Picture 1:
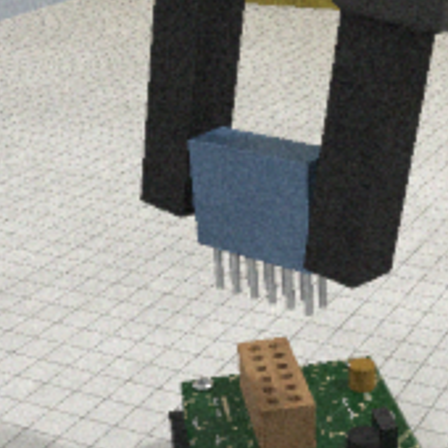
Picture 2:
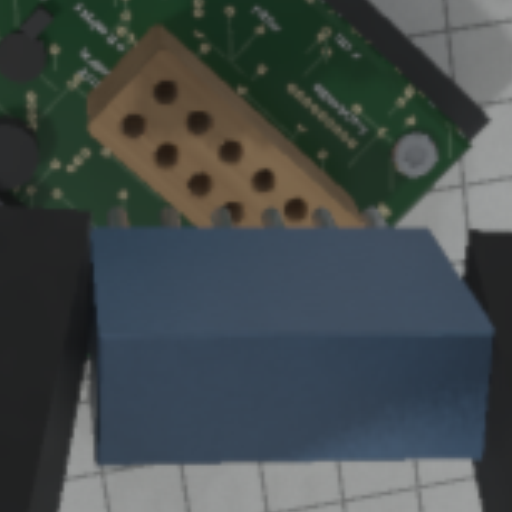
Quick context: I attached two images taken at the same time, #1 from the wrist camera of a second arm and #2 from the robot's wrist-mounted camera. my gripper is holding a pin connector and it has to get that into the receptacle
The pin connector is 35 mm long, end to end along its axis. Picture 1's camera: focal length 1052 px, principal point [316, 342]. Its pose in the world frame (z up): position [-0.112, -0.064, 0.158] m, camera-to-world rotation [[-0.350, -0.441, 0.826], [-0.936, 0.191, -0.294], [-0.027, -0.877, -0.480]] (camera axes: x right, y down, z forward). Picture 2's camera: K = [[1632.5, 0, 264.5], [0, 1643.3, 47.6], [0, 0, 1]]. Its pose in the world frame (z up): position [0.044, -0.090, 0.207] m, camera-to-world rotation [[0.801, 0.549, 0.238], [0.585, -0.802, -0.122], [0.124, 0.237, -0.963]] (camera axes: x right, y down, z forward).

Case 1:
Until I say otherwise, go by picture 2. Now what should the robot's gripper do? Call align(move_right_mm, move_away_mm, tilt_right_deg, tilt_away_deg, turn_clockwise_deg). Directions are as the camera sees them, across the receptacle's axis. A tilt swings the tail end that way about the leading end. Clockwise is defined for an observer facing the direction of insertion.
align(0.7, 1.2, 0, 0, 41)
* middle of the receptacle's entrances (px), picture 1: [273, 371]
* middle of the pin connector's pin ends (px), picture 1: [270, 295]
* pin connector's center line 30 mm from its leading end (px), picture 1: [263, 168]
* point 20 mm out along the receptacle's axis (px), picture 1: [269, 295]
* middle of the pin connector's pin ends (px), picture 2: [244, 240]
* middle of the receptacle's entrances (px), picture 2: [232, 183]
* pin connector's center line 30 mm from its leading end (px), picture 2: [287, 370]
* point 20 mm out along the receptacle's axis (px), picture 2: [253, 247]
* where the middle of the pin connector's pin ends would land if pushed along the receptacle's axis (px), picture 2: [223, 176]
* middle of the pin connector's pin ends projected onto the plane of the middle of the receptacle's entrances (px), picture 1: [274, 374]
